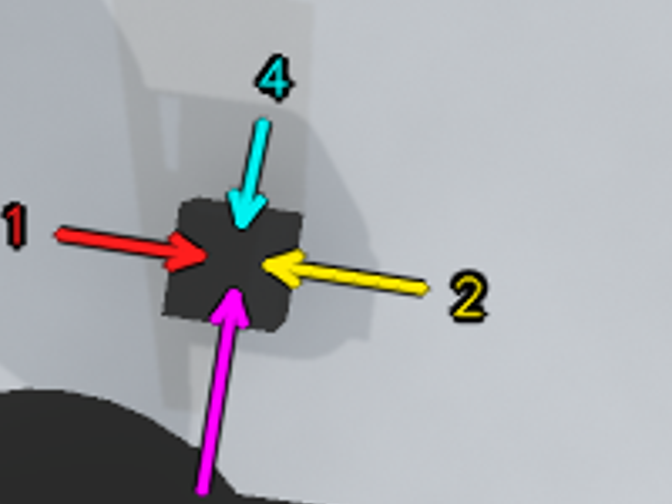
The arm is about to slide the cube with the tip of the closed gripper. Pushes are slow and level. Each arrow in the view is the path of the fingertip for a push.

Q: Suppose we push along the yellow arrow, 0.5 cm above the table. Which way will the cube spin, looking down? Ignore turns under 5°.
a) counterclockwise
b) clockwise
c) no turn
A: c
